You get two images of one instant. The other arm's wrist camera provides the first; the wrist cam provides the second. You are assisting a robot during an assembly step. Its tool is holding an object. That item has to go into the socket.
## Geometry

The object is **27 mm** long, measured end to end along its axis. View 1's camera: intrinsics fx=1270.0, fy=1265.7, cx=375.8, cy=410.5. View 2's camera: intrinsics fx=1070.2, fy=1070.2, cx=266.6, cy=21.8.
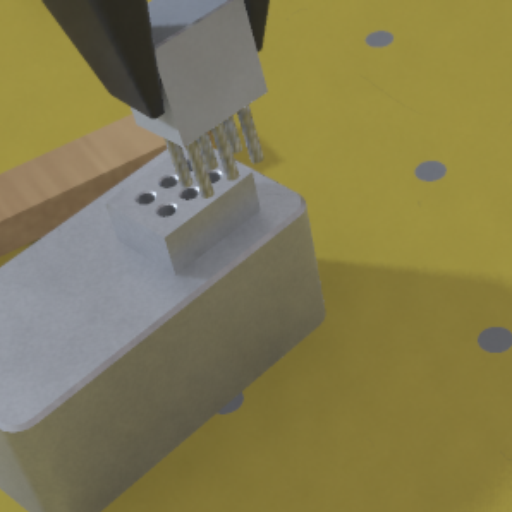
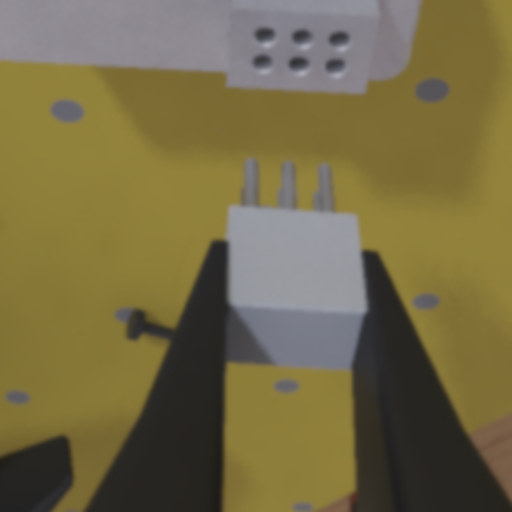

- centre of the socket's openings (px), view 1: (178, 186)
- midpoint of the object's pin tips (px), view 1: (222, 171)
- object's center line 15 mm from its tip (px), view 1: (195, 86)
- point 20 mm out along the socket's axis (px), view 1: (150, 85)
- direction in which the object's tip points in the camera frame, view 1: [0.17, 0.69, 0.70]
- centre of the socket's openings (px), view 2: (300, 52)
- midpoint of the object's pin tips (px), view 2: (286, 179)
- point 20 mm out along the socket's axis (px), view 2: (304, 163)
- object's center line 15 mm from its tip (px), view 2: (288, 262)
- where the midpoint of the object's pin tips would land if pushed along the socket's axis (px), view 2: (285, 123)
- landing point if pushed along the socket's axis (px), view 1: (234, 224)
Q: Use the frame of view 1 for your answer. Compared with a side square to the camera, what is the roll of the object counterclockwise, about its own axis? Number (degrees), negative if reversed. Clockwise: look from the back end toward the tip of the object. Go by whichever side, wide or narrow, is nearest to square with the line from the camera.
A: 31
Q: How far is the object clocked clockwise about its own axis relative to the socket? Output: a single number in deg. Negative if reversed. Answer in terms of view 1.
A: 2
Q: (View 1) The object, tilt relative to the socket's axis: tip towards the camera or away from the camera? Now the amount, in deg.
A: 5 degrees towards
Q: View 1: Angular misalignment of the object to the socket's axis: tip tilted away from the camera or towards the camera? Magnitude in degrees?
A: 5 degrees towards
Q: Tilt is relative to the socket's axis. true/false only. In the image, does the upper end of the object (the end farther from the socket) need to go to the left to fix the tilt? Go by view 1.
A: false
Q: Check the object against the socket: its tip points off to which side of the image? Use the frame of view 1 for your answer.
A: Right
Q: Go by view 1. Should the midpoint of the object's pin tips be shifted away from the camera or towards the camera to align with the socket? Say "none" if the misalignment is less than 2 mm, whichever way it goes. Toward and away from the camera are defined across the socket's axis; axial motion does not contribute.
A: away
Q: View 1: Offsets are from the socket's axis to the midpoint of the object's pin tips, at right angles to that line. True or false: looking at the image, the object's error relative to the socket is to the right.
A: True
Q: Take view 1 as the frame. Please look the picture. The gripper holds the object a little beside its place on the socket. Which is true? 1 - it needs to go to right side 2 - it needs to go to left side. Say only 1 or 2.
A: 2
